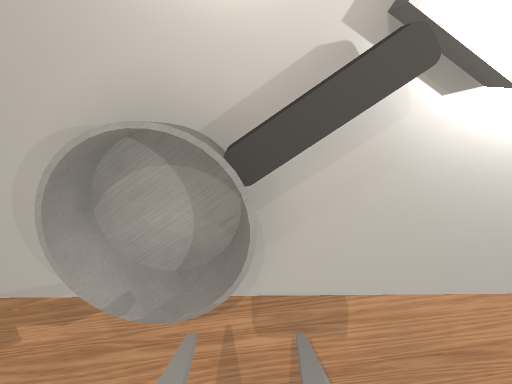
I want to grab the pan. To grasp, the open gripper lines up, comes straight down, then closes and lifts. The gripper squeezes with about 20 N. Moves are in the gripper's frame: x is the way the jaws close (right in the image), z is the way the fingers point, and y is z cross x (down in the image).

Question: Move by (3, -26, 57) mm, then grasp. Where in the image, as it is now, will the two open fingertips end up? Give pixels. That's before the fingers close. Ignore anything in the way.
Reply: (214, 233) and (293, 232)

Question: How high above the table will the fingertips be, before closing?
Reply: 26 mm

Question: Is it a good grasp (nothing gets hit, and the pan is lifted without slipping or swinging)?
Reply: No.
